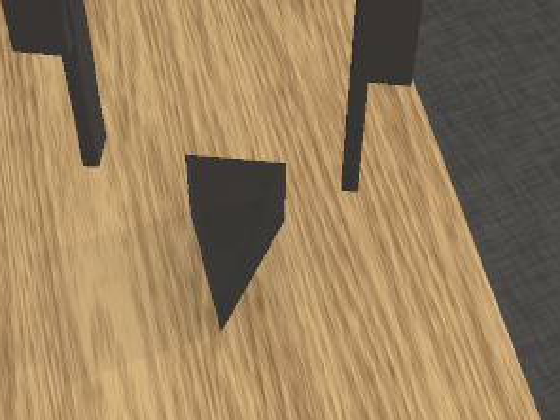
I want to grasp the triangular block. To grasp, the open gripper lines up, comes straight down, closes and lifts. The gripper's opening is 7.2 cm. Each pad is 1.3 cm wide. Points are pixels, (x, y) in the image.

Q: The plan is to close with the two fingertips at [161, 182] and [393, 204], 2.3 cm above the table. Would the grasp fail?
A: No
